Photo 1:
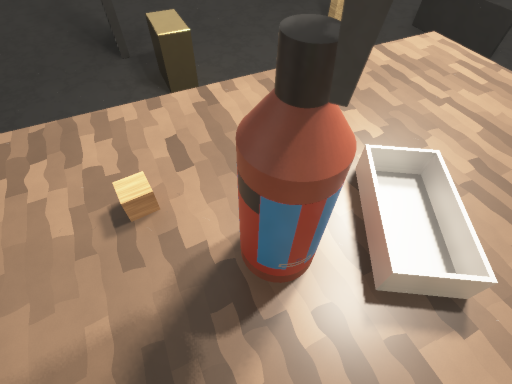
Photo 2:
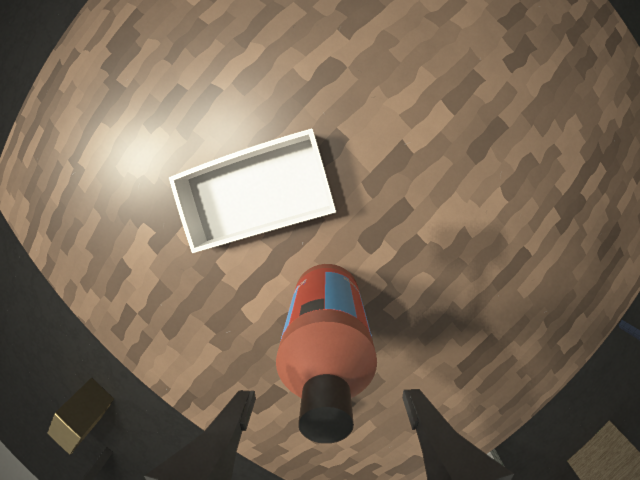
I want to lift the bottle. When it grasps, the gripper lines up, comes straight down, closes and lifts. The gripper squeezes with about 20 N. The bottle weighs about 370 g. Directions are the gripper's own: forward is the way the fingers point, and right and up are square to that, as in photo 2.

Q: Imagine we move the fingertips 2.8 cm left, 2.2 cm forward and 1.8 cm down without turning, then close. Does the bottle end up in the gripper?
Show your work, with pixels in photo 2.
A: Open fingertips: (221, 390) and (343, 395)
Their height above the table: 16.3 cm
Way in: a finger hits the bottle at (349, 421).
Answer: No

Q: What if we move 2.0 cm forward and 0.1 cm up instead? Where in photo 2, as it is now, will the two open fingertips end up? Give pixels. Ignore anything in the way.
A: (262, 370) and (395, 369)

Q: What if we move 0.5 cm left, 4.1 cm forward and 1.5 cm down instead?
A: (264, 371) and (379, 371)
